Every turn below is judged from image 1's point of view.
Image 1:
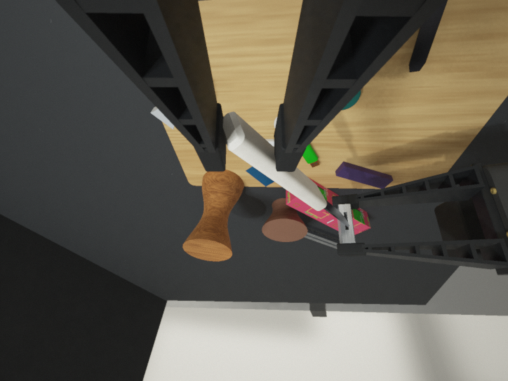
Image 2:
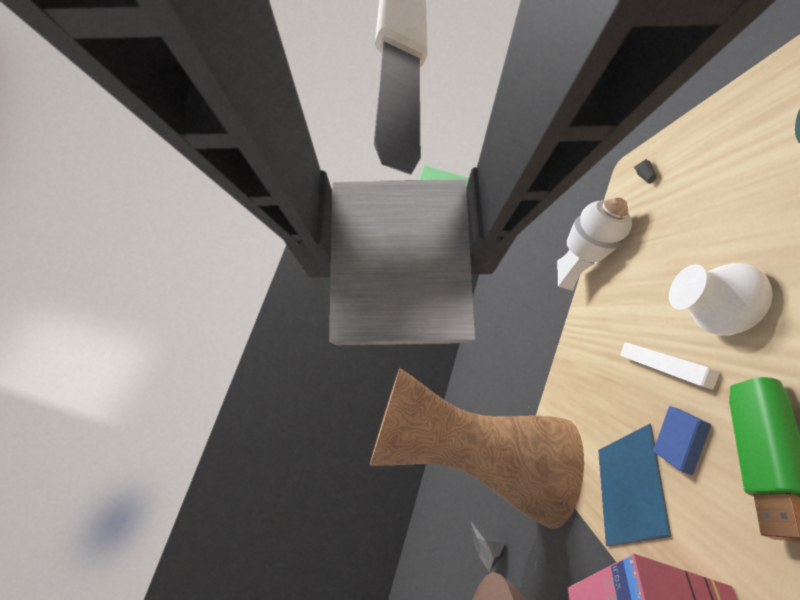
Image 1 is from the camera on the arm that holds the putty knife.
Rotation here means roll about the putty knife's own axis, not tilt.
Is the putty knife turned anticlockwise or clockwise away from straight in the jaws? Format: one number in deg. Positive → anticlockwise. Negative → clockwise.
20
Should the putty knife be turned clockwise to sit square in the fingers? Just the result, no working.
Yes
